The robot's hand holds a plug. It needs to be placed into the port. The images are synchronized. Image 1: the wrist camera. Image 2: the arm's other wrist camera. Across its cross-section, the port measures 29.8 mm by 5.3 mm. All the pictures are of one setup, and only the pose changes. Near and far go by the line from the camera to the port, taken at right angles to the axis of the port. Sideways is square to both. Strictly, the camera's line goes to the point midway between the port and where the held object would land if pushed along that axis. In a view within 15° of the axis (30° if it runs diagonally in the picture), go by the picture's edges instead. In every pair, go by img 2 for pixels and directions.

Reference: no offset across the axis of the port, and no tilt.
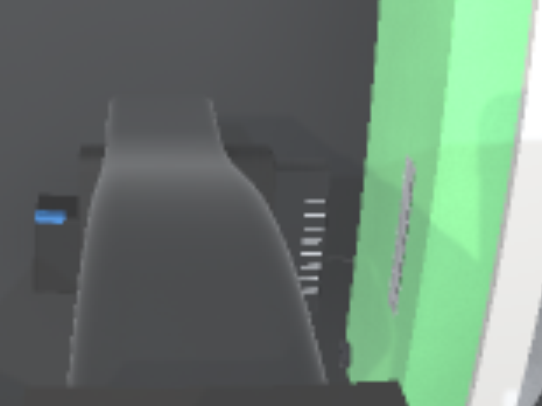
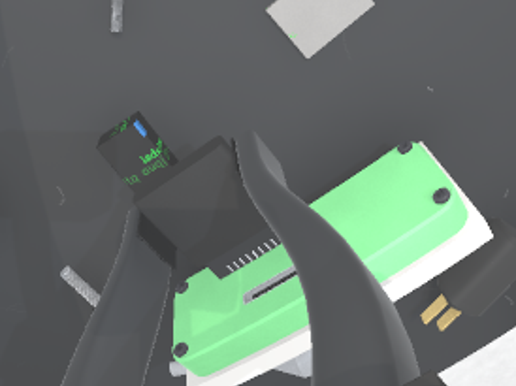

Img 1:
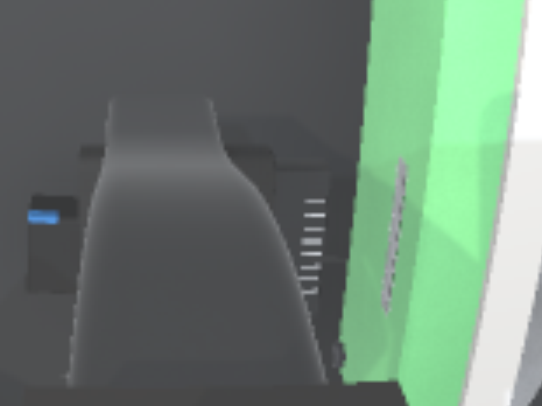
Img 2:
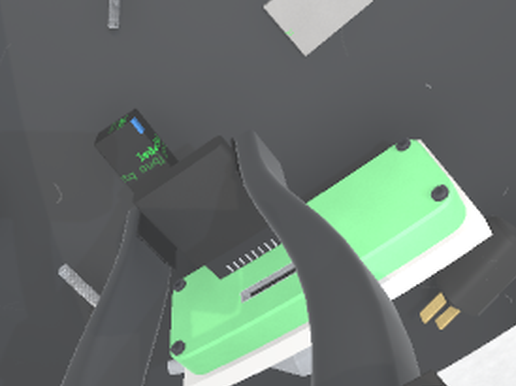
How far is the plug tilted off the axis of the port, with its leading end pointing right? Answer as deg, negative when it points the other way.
0

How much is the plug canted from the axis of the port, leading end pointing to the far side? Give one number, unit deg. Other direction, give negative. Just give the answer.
0

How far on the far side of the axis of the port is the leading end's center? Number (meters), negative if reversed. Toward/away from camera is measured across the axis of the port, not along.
0.0000
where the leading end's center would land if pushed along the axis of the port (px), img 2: (276, 277)
